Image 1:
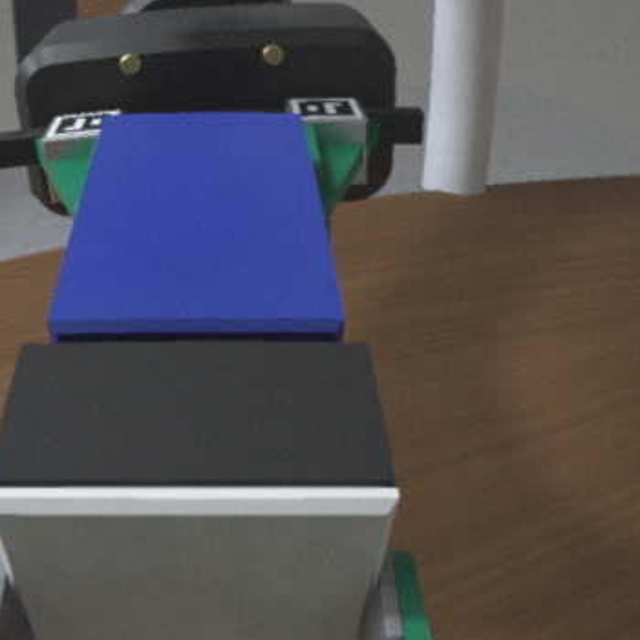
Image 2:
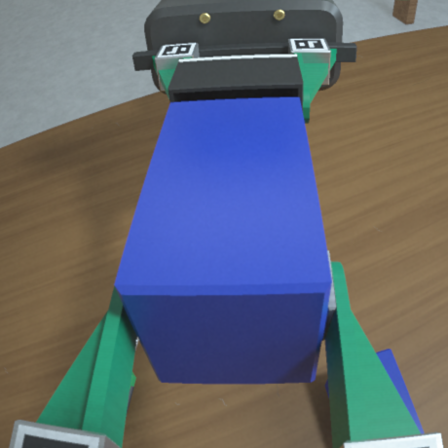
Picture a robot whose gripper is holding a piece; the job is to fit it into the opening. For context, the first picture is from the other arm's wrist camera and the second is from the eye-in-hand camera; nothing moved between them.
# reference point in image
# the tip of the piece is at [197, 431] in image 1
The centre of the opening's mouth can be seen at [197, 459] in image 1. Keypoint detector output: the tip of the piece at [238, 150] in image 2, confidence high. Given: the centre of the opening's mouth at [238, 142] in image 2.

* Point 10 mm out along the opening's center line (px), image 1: [198, 407]
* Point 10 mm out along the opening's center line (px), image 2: [237, 160]
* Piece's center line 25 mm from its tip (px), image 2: [235, 203]
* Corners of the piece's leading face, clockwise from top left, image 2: [175, 104], [294, 99], [293, 191], [190, 194]
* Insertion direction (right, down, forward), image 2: [0.02, -0.67, 0.74]
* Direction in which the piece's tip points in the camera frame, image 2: [0.02, -0.67, 0.74]
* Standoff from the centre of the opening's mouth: 5.0 mm
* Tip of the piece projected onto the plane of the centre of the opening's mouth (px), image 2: [238, 141]
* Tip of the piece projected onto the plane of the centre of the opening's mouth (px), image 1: [197, 457]
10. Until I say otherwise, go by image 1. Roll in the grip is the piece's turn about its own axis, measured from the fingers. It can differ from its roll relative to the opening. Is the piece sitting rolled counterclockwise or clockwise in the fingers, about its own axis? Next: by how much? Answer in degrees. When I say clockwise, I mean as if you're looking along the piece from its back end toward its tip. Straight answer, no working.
4° counterclockwise
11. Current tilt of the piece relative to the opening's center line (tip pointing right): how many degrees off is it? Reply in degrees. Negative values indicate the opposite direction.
0
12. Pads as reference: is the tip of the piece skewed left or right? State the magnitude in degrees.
0°
